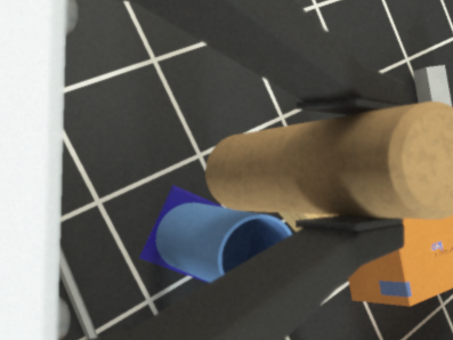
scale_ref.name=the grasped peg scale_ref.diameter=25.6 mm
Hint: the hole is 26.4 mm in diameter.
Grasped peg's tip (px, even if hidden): (241, 172)
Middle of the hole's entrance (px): (258, 255)
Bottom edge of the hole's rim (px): (250, 293)
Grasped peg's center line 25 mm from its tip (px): (274, 170)
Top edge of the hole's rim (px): (266, 218)
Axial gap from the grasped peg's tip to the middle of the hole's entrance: 7 mm
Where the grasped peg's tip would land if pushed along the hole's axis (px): (233, 171)
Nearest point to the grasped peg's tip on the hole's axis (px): (267, 258)
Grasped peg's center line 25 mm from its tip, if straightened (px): (274, 174)
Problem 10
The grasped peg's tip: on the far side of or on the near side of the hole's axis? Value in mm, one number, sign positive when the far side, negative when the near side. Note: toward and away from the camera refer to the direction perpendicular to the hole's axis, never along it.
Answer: -16
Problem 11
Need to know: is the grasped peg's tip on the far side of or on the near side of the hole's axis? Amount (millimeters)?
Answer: 16 mm to the near side
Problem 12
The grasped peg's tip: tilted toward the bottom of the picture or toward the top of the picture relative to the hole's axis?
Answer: Down
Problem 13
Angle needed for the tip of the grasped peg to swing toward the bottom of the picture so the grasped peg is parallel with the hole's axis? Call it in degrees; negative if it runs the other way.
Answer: -3
